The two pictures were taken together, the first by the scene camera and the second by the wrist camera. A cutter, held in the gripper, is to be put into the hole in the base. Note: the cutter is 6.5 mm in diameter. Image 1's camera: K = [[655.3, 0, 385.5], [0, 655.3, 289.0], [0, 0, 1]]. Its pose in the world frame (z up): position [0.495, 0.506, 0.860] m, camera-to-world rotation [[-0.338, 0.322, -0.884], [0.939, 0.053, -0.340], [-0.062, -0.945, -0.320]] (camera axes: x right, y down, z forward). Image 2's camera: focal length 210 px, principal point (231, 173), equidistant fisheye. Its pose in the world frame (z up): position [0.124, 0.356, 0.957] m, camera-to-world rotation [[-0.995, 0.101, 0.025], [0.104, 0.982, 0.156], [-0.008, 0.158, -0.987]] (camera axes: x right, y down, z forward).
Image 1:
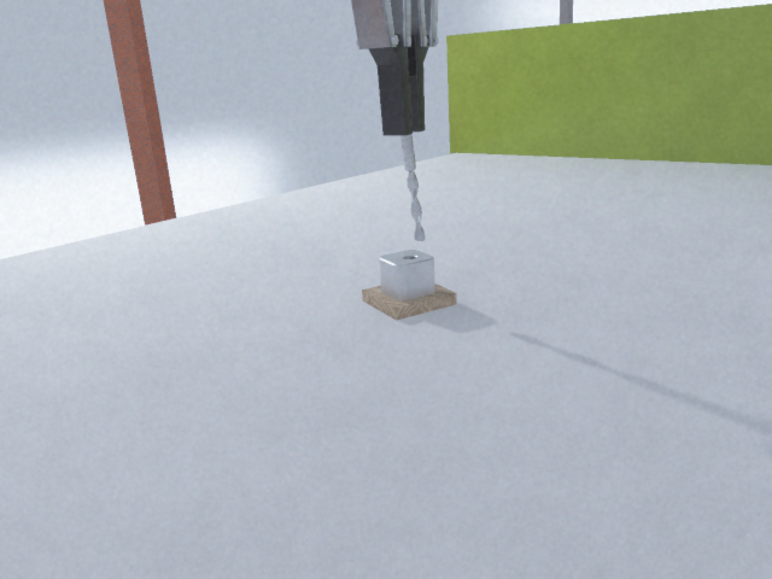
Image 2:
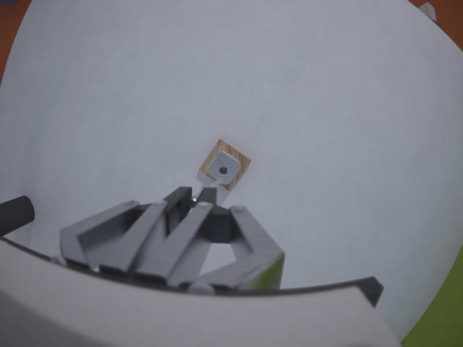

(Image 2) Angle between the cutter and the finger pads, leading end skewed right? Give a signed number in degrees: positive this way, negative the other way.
10
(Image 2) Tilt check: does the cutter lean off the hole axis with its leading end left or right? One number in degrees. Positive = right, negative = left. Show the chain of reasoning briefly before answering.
Leading end at (221, 180)
50 mm back along its center line: (205, 192)
If it were straight, that would be at (217, 193)
The difference has a component of 12.1 px left
At about 1.39 px/mm, that's 12.1 / 1.39 = 8.7 mm
Its tail end leans asin(8.7 / 50) = 10° that way, so its leading end points right
=> 10
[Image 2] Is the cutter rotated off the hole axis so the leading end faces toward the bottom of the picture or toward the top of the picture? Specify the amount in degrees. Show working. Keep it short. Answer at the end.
Leading end at (221, 180)
50 mm back along its center line: (205, 192)
If it were straight, that would be at (217, 193)
The difference has a component of 0.7 px toward the top of the picture
At about 1.35 px/mm, that's 0.7 / 1.35 = 0.5 mm
Its tail end leans asin(0.5 / 50) = 1° that way, so its leading end points toward the bottom of the picture
=> Down, 1 degree
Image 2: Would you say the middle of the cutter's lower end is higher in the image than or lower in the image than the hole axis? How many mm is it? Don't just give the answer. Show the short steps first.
Leading end at (221, 180), hole at (223, 170)
Gap along the axis ≈ 11.4 mm
Pushed straight in, it lands at (222, 178)
Its miss has a component of 7.5 px toward the bottom of the picture
Scale that way ≈ 0.99 px/mm
Offset = 7.5 / 0.99 = 7.6 mm
=> Lower, 7.6 mm
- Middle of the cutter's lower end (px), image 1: (420, 240)
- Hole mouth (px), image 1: (410, 257)
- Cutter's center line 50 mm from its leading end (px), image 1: (409, 157)
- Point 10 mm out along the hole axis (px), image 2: (222, 172)
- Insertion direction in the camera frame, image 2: [0.01, -0.16, 0.99]
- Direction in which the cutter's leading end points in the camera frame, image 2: [0.18, -0.14, 0.97]
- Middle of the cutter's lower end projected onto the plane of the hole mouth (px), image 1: (421, 258)
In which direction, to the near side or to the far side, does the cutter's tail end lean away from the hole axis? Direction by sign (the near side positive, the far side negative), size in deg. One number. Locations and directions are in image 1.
9
